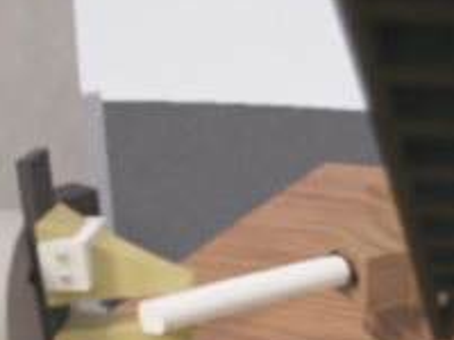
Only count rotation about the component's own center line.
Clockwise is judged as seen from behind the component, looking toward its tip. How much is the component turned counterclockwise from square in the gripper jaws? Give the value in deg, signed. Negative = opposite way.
+22.0
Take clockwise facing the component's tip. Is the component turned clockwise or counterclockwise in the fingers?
clockwise
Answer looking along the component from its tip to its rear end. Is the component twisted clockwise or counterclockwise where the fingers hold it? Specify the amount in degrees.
clockwise, 22.0°
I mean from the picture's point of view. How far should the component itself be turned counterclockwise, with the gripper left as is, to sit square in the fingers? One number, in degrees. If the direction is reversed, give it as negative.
-22.0
